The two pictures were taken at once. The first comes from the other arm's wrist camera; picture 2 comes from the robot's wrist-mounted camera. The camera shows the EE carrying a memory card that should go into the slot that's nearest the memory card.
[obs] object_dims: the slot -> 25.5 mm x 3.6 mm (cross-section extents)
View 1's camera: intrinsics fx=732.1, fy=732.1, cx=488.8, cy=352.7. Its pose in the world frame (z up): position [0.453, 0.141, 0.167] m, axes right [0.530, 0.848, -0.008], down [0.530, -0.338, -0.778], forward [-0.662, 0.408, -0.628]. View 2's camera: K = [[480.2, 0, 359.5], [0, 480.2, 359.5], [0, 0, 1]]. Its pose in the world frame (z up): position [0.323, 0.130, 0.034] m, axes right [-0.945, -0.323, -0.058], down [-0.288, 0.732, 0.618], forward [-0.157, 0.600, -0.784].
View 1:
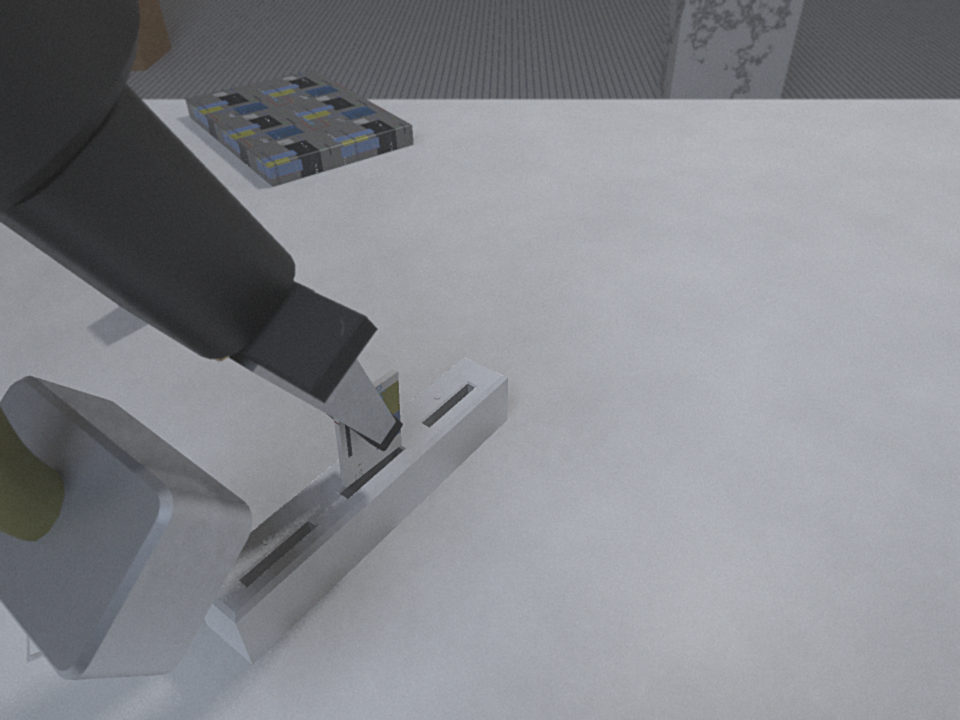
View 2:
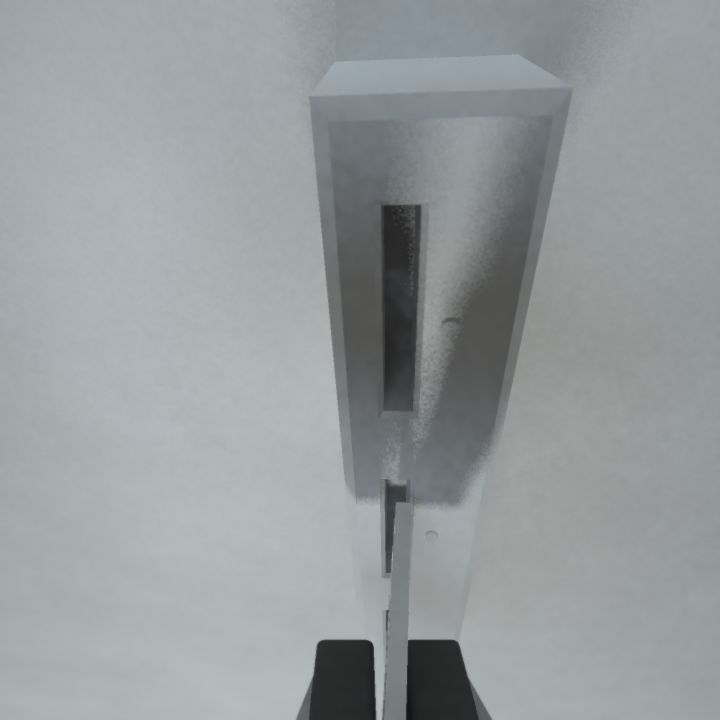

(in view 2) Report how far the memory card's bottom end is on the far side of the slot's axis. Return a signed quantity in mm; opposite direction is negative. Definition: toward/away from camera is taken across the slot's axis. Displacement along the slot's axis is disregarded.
1
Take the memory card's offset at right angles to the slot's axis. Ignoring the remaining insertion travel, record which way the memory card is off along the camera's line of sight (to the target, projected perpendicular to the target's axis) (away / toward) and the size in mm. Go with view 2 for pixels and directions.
Away, 1 mm
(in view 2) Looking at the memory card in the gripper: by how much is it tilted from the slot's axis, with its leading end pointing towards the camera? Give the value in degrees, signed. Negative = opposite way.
1
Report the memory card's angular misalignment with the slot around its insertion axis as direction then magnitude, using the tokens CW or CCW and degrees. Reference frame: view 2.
CW 2
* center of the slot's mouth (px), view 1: (372, 469)
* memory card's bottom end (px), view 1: (372, 464)
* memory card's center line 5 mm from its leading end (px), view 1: (371, 453)
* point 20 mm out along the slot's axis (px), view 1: (365, 424)
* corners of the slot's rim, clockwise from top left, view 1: (339, 492), (395, 443), (403, 448), (347, 497)
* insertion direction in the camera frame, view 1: [0.01, 0.78, 0.63]
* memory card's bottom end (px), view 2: (399, 547)
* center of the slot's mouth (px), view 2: (396, 534)
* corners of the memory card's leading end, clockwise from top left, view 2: (396, 500), (411, 502), (402, 585), (389, 584)
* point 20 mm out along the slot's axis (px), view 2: (397, 683)
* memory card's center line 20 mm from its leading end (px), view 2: (392, 702)
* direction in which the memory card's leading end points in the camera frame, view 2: [0.10, -0.64, 0.77]
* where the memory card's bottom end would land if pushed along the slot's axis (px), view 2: (399, 537)
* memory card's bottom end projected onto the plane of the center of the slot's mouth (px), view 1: (373, 467)
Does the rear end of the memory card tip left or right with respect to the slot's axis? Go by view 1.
right
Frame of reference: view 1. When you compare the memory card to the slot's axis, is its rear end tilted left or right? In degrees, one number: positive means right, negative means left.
3
